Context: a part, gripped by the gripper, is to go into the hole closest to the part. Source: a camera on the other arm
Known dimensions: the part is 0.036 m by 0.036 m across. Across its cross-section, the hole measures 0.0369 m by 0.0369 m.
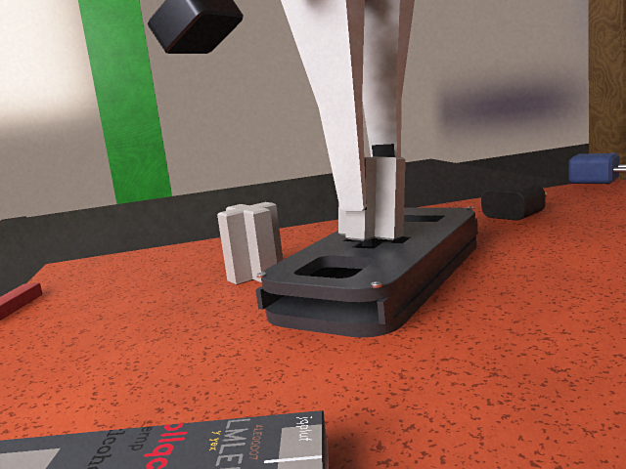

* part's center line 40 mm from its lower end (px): x=371, y=167
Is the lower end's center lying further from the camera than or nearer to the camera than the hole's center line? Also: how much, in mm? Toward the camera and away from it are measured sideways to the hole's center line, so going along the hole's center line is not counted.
Can't tell exactly from this view: probably between 10.0 mm nearer and 1.0 mm further. I'd look again from closer, or from another side.
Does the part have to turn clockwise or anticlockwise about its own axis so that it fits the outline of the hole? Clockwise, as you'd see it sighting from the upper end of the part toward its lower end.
anticlockwise
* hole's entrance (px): x=376, y=239
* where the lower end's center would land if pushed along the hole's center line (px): x=370, y=241
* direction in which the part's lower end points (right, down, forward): [-0.01, 0.99, 0.12]
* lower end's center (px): x=370, y=236
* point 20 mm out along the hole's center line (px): x=373, y=205
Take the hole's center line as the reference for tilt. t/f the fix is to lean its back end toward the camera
true
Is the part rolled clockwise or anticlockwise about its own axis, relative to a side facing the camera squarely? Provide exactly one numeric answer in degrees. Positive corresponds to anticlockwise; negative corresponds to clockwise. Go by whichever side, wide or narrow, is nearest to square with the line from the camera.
-28
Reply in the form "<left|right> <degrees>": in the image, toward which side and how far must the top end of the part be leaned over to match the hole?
left 6
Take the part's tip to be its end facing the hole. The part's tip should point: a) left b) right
b
